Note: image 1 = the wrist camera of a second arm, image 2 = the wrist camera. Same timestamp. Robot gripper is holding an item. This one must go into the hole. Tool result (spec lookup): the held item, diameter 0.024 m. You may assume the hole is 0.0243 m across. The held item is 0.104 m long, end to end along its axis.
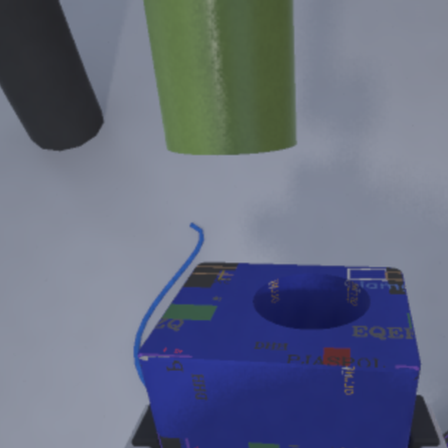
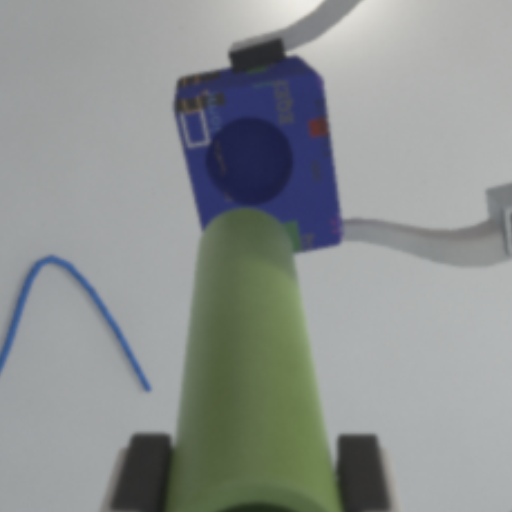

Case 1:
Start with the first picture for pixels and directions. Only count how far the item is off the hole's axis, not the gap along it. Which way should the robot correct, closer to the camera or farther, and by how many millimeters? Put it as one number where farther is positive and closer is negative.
-8.3 mm
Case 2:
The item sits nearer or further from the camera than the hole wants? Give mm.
Further, 8.3 mm.
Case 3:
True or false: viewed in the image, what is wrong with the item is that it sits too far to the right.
False
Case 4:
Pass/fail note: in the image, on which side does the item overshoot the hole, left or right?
Left
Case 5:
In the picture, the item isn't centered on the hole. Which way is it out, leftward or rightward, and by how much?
Leftward, 14.1 mm
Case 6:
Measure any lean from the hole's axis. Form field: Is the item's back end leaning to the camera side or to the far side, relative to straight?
The back end leans 3° to the far side.
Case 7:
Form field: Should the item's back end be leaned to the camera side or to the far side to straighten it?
The back end should be leaned 3° to the camera side.
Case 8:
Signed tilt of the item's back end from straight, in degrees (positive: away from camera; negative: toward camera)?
+3°
